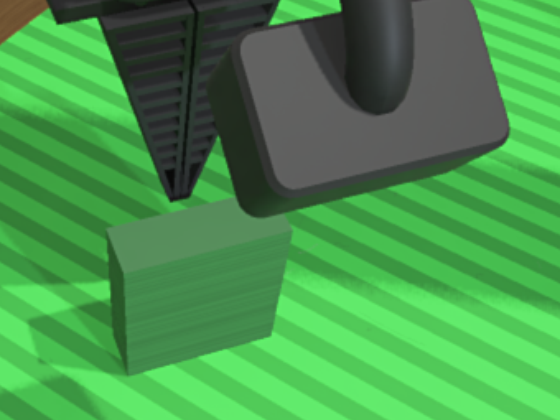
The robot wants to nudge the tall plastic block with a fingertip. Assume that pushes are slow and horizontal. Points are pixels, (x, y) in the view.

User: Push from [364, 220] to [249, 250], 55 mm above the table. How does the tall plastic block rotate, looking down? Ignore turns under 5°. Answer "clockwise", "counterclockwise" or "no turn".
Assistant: no turn
